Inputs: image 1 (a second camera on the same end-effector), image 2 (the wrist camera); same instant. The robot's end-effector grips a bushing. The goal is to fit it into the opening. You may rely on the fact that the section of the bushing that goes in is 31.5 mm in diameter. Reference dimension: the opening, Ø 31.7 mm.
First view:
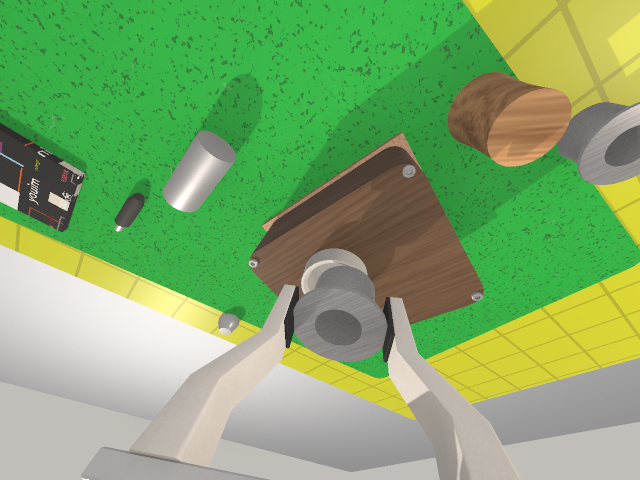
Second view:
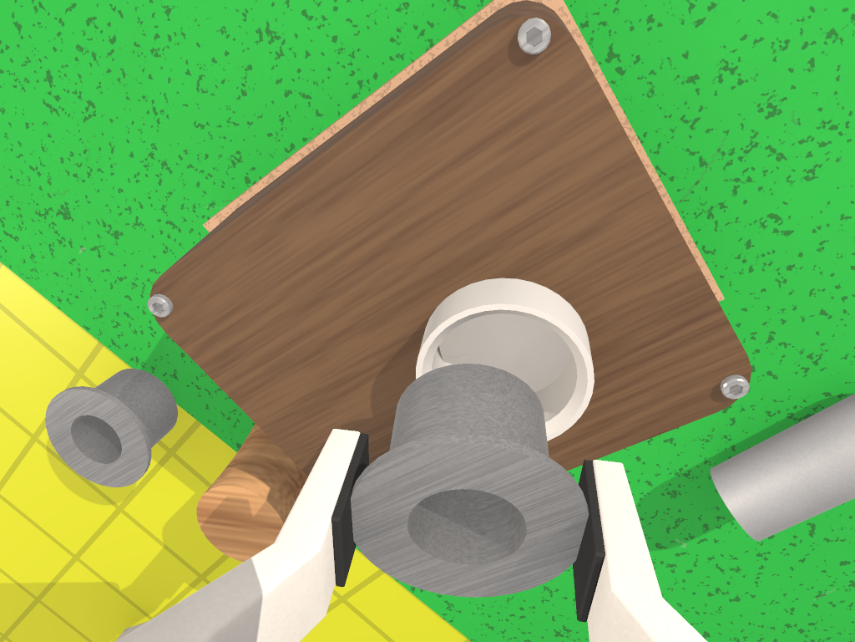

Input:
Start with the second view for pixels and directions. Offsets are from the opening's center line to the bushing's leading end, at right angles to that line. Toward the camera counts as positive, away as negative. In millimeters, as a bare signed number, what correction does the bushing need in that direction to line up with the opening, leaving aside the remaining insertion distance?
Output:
5.4
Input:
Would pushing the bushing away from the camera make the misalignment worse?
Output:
Yes
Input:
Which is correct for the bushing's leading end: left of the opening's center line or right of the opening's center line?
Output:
left
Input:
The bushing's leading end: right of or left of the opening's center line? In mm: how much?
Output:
left, 6.4 mm
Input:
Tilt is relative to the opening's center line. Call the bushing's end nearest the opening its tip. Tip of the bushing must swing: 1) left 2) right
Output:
2
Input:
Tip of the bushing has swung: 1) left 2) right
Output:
1
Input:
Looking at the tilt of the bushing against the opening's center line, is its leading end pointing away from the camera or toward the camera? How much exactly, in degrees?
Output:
toward, 4°
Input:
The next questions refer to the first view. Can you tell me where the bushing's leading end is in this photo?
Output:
(344, 290)
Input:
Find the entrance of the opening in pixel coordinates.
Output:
(333, 287)
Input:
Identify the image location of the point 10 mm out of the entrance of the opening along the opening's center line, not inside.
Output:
(332, 299)
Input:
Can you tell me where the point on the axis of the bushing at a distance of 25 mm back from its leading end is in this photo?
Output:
(338, 325)
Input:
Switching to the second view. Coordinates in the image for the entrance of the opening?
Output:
(503, 381)
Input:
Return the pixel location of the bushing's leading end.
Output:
(469, 421)
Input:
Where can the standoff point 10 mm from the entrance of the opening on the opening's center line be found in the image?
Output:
(501, 410)
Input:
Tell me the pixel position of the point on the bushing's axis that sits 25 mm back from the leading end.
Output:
(466, 520)
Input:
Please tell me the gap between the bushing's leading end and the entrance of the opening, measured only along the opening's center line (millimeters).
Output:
8.0 mm
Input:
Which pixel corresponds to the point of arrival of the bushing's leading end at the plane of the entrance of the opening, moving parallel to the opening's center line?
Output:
(472, 398)
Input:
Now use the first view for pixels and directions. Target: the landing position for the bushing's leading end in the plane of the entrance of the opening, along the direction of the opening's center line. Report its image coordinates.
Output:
(345, 281)
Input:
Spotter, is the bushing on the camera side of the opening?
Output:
Yes
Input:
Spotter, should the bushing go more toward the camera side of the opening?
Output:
No
